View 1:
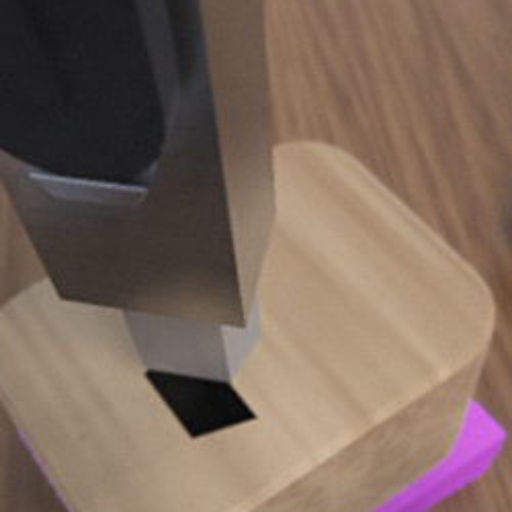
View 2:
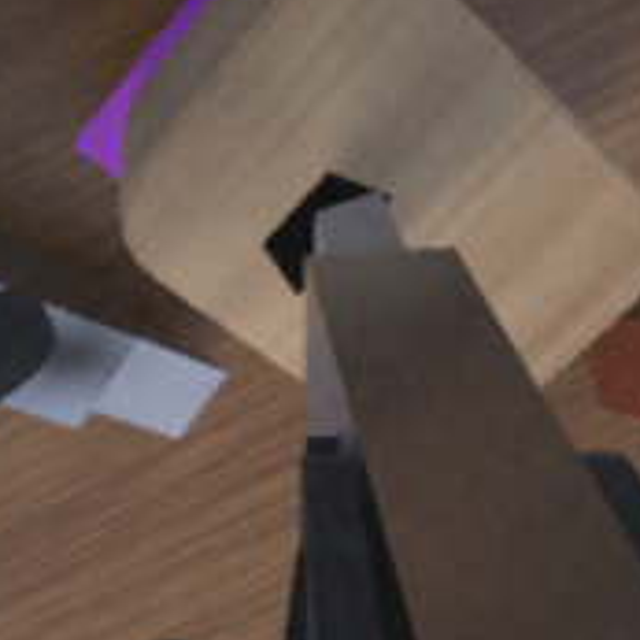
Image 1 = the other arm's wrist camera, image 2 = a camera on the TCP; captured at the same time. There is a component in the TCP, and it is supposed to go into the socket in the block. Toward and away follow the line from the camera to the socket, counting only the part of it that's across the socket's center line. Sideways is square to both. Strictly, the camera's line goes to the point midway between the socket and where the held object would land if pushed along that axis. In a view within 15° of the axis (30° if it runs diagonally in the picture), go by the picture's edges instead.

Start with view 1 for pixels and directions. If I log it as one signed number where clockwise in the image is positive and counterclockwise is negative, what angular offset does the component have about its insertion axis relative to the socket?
-43°

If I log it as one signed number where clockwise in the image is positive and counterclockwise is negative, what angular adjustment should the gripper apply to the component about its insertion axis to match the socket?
43°

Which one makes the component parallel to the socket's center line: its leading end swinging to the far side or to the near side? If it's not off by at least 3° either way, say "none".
none

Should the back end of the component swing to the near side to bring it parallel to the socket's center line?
No

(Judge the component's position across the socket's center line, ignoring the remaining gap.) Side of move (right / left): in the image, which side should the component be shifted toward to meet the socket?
Left

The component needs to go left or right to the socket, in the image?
Left

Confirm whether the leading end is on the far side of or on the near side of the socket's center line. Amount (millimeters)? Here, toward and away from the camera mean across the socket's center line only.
1.5 mm to the far side

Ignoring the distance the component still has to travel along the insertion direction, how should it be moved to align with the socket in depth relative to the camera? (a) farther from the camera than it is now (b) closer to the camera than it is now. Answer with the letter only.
b
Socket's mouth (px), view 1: (194, 388)
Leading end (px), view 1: (194, 351)
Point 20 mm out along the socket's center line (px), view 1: (167, 303)
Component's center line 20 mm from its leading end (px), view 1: (170, 258)
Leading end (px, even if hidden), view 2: (344, 252)
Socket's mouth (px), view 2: (319, 228)
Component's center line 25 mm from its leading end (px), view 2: (384, 360)
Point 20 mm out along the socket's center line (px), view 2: (349, 298)
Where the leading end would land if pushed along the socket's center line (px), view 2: (335, 231)
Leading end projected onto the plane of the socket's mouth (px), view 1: (202, 376)

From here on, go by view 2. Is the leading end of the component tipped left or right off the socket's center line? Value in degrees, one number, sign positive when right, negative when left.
2

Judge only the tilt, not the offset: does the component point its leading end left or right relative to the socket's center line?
Right

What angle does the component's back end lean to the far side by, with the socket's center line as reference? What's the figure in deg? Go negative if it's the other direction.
1
